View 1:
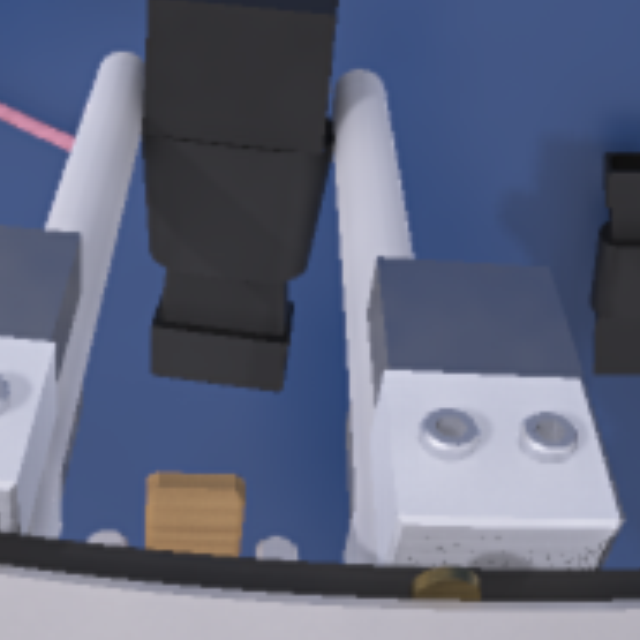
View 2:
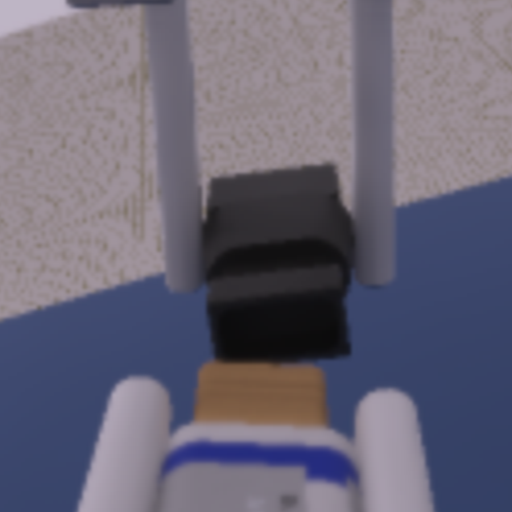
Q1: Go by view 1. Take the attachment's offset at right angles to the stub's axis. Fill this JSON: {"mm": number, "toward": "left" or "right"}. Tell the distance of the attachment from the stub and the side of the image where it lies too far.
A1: {"mm": 2.3, "toward": "right"}
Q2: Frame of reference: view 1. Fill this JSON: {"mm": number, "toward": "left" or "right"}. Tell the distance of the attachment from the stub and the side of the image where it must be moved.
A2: {"mm": 2.3, "toward": "left"}
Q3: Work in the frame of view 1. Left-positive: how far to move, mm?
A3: 2.3 mm
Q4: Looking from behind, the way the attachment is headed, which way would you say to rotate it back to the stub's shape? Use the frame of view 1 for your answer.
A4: Counterclockwise.
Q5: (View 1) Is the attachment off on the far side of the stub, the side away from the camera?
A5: Yes
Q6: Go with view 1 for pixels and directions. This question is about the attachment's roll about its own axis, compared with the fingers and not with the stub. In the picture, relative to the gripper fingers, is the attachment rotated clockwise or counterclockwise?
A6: It's rotated clockwise.
